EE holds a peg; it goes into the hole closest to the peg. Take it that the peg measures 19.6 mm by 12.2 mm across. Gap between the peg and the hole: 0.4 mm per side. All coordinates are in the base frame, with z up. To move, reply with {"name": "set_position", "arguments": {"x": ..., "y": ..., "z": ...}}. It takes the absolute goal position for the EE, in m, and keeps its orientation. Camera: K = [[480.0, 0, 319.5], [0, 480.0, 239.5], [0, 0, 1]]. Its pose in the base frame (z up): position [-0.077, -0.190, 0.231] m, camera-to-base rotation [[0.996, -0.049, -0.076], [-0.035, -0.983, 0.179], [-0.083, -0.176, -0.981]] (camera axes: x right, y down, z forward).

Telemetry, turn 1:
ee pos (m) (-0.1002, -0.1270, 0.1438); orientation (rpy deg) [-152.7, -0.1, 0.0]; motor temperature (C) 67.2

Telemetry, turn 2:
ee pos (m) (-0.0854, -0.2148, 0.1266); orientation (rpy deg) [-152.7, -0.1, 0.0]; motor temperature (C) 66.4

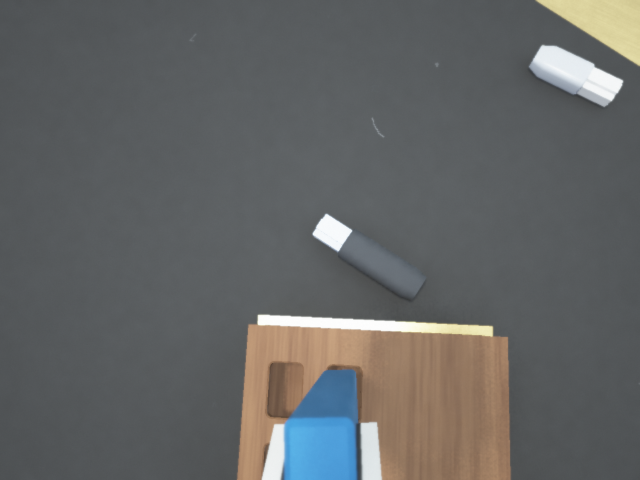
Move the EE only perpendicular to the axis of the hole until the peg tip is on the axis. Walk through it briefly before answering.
Now at (-0.0854, -0.2148, 0.1266)
Move by (0.0008, -0.0001, 0.0000)
x: -0.0854 + 0.0008 = -0.0846
y: -0.2148 - 0.0001 = -0.2149
z: 0.1266 + 0.0000 = 0.1266
Answer: {"name": "set_position", "arguments": {"x": -0.0846, "y": -0.2149, "z": 0.1266}}
